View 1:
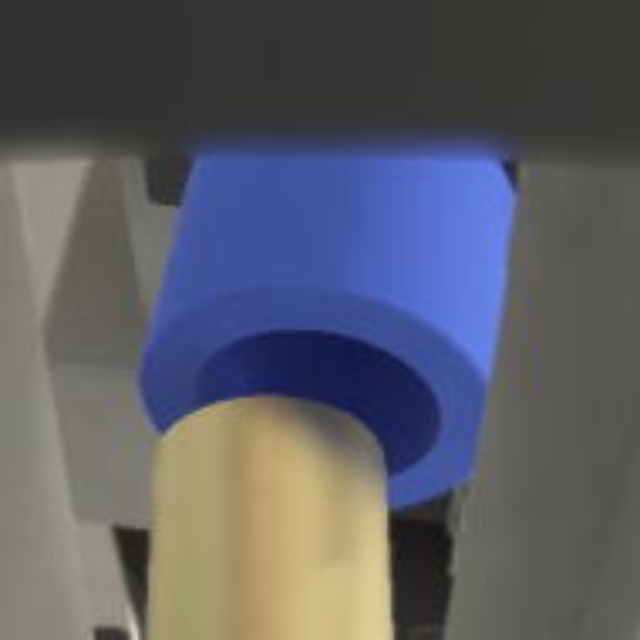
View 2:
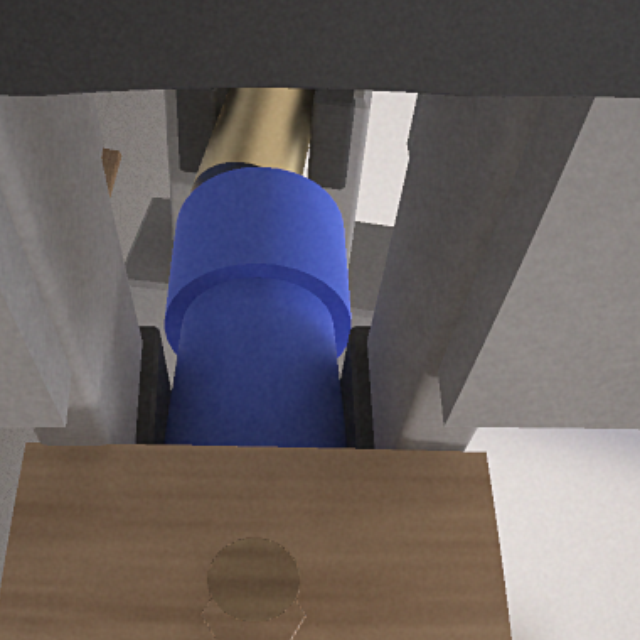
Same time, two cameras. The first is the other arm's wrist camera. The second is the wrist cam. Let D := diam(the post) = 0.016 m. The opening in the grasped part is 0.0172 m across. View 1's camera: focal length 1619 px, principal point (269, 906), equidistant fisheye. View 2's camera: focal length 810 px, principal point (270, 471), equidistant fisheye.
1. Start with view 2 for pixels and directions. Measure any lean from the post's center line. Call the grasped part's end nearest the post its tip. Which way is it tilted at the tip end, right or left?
left
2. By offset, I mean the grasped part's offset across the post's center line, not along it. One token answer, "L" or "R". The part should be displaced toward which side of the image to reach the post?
L
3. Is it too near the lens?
No
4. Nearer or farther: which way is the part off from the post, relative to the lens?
Farther
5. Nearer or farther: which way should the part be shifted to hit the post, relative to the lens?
Nearer
